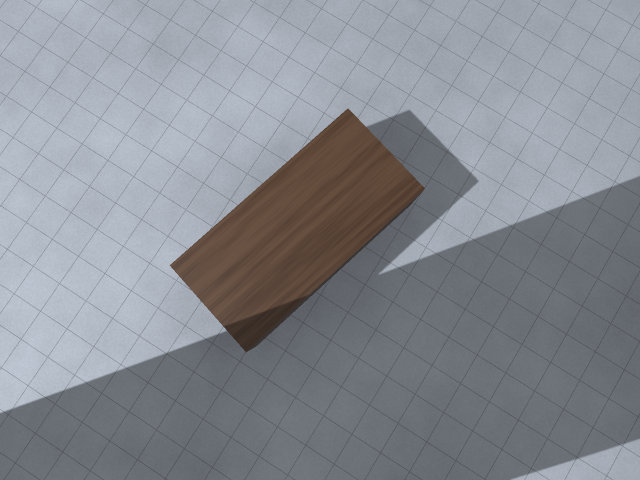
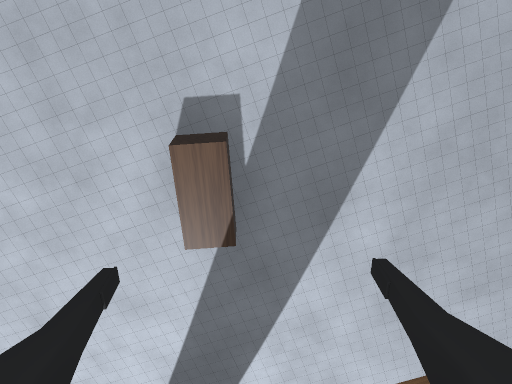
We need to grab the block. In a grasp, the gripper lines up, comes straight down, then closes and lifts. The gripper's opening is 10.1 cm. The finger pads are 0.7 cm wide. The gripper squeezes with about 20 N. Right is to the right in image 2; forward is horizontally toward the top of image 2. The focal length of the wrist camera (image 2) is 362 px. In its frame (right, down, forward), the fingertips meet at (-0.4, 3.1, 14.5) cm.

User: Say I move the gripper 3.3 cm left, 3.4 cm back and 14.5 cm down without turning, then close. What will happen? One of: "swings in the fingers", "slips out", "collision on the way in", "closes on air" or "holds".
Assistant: closes on air

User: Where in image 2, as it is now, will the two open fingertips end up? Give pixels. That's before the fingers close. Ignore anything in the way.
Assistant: (139, 203) and (265, 200)

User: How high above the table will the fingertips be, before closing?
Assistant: 3.6 cm

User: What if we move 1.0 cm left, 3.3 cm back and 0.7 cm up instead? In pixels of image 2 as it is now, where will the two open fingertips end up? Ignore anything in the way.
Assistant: (101, 351) and (345, 341)

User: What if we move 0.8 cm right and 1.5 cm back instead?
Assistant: (143, 304) and (385, 295)

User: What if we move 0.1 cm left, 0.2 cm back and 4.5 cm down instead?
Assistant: (145, 225) and (340, 219)

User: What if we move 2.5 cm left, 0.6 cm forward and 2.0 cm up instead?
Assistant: (22, 296) and (322, 285)
